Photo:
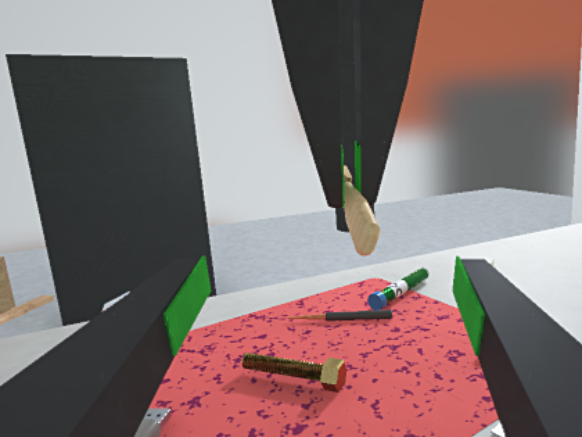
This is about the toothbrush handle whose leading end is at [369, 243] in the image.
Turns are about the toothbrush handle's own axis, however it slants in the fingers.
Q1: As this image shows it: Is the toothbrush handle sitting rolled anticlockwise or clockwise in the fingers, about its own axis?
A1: Clockwise
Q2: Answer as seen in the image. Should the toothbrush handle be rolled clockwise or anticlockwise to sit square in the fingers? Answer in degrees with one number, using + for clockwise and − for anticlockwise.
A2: -19
